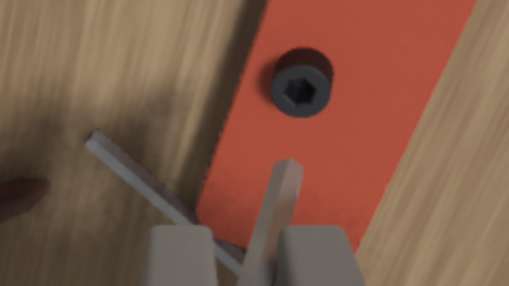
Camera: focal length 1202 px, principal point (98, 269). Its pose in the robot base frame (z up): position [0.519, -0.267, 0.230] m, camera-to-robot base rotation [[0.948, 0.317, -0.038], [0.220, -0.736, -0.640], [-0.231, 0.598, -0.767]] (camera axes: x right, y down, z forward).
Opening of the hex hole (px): (300, 92)
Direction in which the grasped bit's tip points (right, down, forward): [0.27, -0.59, 0.76]
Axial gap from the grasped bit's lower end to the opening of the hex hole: 36 mm
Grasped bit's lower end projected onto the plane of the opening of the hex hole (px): (309, 68)
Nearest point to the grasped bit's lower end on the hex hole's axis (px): (278, 196)
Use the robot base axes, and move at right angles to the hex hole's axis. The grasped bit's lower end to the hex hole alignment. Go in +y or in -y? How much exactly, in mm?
6 mm -y
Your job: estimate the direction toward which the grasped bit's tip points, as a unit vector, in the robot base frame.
[0.04, 0.00, -1.00]
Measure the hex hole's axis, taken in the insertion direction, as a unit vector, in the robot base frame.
[0.00, 0.00, -1.00]
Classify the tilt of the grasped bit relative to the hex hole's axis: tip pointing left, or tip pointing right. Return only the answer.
Right
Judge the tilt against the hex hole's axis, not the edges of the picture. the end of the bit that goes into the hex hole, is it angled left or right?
right
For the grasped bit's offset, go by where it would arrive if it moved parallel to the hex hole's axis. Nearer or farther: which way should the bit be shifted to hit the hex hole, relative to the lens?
Farther
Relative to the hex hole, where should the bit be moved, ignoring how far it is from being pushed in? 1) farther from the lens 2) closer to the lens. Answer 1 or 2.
1
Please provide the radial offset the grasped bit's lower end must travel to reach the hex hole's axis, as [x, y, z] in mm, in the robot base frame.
[0.1, -5.6, 0.0]
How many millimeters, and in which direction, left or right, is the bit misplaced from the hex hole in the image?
1 mm, right
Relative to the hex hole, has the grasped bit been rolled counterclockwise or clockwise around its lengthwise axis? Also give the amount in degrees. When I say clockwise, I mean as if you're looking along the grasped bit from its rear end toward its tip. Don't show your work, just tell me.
13° counterclockwise
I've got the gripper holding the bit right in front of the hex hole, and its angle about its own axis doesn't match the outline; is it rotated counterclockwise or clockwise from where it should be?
It's rotated 13° counterclockwise from where it should be.
